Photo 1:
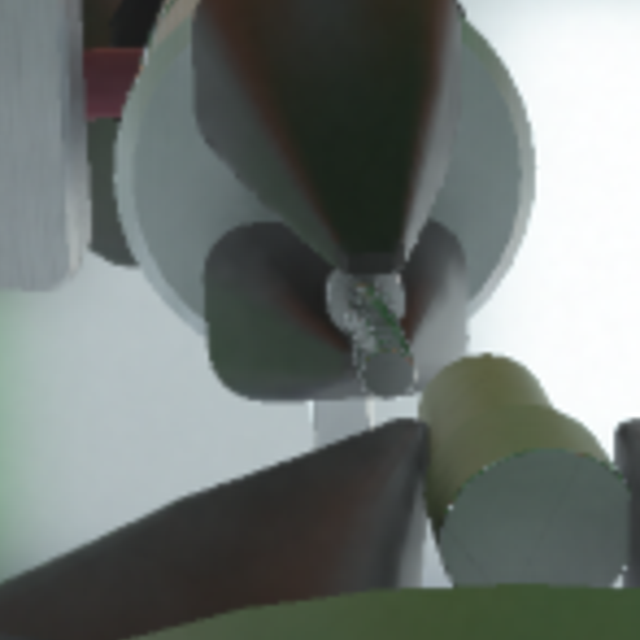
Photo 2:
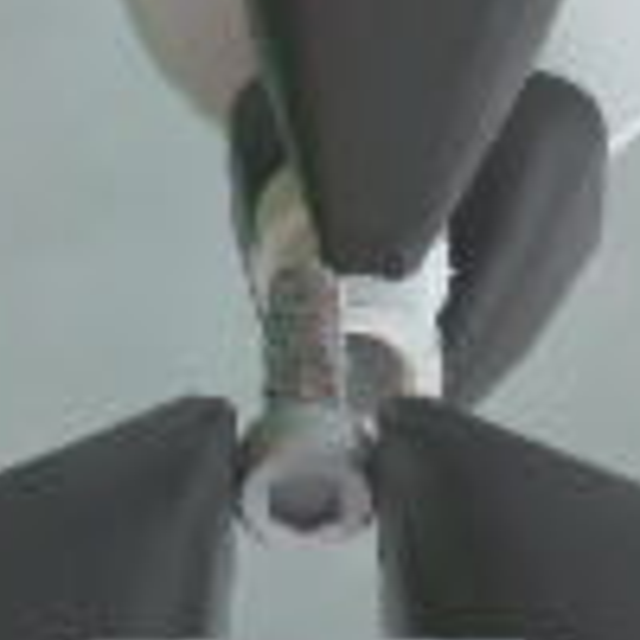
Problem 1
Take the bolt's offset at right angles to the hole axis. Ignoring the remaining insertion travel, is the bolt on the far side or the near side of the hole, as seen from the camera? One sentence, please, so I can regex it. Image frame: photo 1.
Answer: It is on the near side.
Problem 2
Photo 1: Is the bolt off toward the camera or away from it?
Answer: toward
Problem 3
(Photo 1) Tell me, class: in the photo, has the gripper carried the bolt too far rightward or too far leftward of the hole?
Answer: It has carried it too far leftward.
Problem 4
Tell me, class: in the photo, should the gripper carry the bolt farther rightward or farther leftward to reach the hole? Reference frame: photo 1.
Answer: It should carry it farther rightward.
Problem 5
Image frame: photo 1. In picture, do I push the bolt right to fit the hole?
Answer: Yes
